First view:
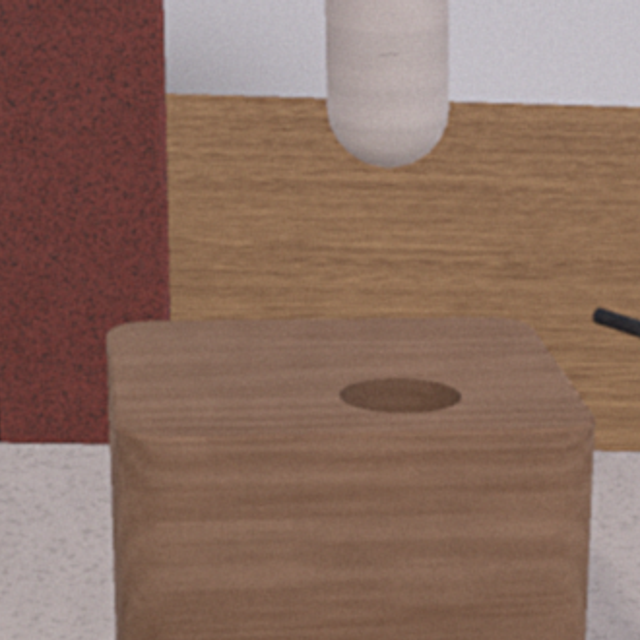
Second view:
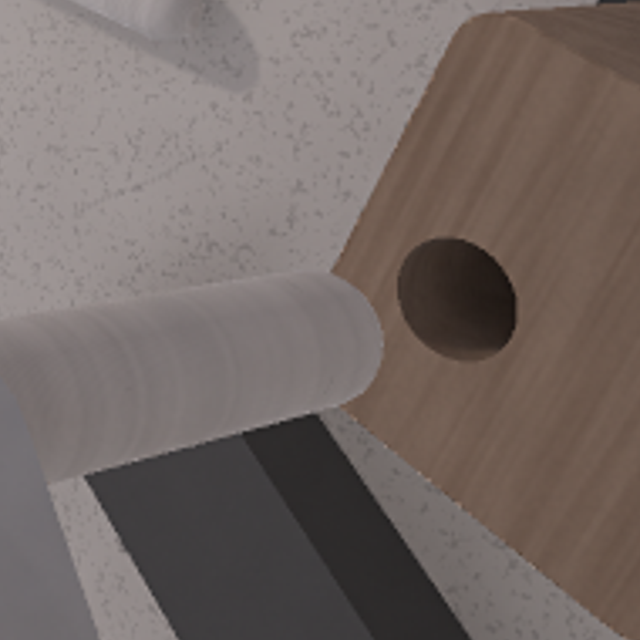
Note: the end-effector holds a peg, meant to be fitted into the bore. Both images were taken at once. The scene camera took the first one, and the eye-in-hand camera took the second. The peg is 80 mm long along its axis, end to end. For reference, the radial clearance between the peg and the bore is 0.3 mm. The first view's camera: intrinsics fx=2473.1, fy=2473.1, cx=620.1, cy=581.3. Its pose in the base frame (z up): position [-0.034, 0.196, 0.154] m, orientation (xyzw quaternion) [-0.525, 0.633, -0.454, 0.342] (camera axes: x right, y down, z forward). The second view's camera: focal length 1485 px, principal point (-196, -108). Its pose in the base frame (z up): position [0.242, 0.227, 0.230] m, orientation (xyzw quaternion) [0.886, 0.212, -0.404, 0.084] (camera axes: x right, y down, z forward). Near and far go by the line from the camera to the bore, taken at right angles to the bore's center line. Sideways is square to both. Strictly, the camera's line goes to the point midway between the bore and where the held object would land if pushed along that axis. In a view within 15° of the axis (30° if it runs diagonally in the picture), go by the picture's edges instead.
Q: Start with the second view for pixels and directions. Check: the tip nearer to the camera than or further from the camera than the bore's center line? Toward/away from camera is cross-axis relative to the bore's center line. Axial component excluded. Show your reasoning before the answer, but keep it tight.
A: The second view: tip at (347, 330), bore at (455, 299)
The first view: tip at (388, 164), bore at (400, 395)
Let g be the gap along the axis, d the offset away from the second view's camera, and s the offset downward in the second view
s ≈ -0.5 mm
In the second view it looks 9.4 mm out along the axis: 0.47 g + 0.88 d = 9.4
In the first view it looks 21.8 mm out along the axis: 0.96 g - 0.13 d + 0.25 s = 21.8
Solving: g = 22.6 mm, d = -1.4 mm
So: nearer
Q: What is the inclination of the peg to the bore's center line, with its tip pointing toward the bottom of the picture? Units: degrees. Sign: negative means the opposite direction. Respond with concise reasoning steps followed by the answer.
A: Tip at (347, 330)
30 mm back along its center line: (130, 377)
If it were straight, that would be at (142, 399)
The difference has a component of 25.0 px toward the top of the picture
At about 14.32 px/mm, that's 25.0 / 14.32 = 1.7 mm
Its back end leans asin(1.7 / 30) = 3° that way, so its tip points toward the bottom of the picture
So: +3
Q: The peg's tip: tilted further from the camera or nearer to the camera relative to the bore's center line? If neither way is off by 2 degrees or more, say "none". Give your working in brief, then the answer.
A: If it were straight, the peg would be seen about 32° from end-on
It's seen about 32° from end-on
Its back end leans 32 - 32 = 0°
So: none
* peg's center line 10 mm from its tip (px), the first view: (387, 59)
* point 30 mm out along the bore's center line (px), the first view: (404, 88)
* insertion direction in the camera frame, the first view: [-0.04, 0.93, 0.35]
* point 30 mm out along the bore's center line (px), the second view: (292, 355)
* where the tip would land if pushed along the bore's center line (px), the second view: (465, 290)
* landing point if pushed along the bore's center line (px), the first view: (385, 394)
